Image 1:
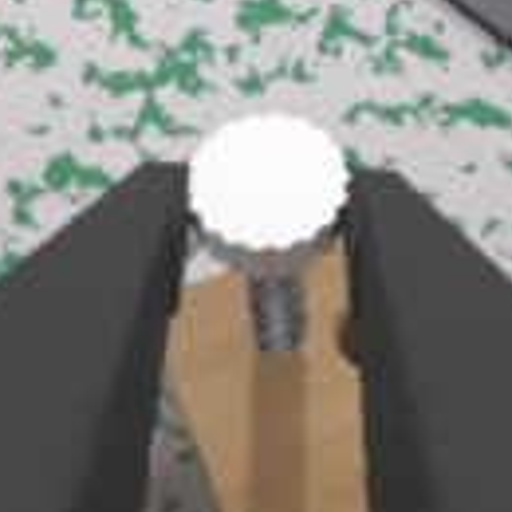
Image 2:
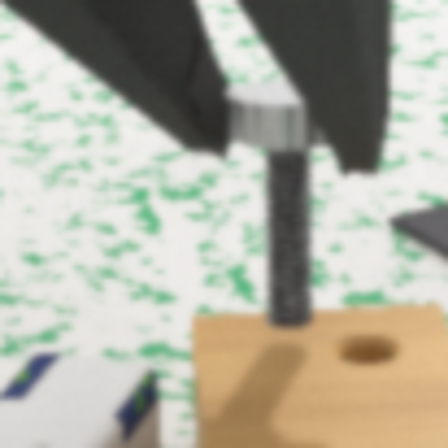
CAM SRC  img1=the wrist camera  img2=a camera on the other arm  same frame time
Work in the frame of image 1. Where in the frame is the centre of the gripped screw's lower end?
(279, 331)
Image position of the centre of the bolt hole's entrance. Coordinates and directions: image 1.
(369, 337)
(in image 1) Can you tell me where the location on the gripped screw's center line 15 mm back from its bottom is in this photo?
(273, 257)
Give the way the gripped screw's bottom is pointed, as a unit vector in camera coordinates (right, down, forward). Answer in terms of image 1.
[0.10, 0.67, 0.74]
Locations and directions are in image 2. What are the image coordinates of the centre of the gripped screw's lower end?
(289, 323)
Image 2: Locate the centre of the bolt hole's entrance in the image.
(366, 349)
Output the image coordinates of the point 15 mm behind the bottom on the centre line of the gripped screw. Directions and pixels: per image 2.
(288, 203)
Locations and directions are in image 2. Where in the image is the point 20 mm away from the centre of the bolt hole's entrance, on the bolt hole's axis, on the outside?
(366, 195)
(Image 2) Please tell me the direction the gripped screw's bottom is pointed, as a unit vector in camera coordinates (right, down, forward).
[-0.01, 0.95, 0.30]
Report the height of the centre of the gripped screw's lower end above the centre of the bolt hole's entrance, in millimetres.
2.6 mm
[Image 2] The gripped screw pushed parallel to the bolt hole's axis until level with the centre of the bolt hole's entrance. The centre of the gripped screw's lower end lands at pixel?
(290, 343)
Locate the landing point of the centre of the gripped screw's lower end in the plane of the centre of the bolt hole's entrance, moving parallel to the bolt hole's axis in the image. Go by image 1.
(279, 340)
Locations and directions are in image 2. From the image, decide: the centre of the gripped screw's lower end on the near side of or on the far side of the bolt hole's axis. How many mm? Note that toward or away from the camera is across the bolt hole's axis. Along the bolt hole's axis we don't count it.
Far side, 2.0 mm
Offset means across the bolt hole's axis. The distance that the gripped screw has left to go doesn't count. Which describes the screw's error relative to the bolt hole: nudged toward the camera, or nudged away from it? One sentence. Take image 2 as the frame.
It's nudged away from the camera.
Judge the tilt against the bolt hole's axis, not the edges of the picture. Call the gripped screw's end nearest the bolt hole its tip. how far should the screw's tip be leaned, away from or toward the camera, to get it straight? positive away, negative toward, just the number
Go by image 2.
+7°
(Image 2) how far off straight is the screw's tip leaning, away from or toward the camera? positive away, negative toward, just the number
-7°
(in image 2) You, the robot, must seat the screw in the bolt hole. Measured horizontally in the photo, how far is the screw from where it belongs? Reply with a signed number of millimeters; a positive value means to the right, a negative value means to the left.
-9.2 mm
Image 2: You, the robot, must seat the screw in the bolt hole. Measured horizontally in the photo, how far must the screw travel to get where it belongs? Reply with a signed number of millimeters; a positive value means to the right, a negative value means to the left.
+9.2 mm
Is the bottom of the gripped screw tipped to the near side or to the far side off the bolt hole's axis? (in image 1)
Near side
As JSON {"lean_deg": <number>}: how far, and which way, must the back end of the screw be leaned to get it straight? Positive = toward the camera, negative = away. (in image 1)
{"lean_deg": 7}
